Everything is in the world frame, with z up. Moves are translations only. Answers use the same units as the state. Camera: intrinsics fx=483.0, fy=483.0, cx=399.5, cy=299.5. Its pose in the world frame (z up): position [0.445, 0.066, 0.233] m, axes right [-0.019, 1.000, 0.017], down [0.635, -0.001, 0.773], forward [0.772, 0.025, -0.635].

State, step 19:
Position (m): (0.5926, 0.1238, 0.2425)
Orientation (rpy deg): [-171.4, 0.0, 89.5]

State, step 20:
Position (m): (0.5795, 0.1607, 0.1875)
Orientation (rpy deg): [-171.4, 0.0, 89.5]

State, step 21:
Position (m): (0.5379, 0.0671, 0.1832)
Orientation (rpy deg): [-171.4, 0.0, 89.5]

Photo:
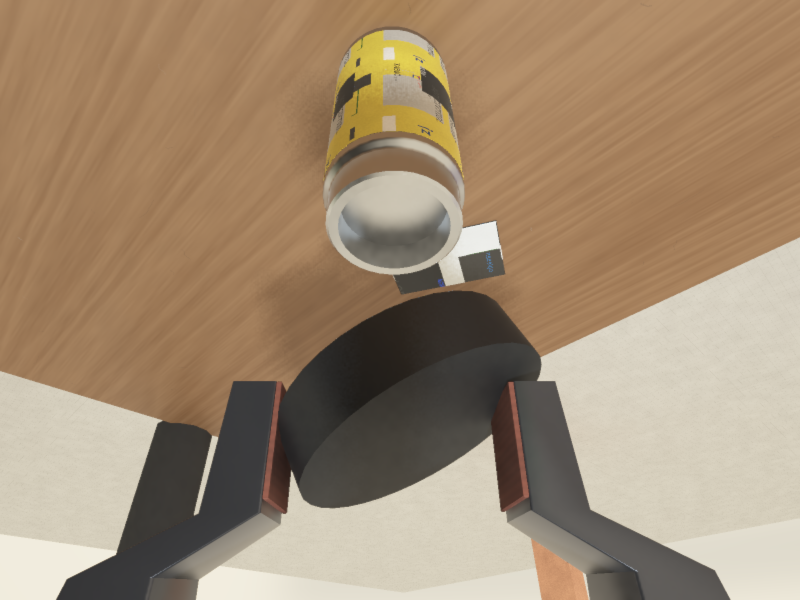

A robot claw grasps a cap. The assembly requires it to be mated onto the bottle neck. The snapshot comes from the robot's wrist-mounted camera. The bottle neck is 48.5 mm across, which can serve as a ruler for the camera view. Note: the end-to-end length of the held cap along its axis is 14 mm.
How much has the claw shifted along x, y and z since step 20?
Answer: (-0.0416, -0.0936, -0.0043)
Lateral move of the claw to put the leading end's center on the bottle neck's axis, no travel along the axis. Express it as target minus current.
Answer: (0.0235, 0.0000, 0.0000)
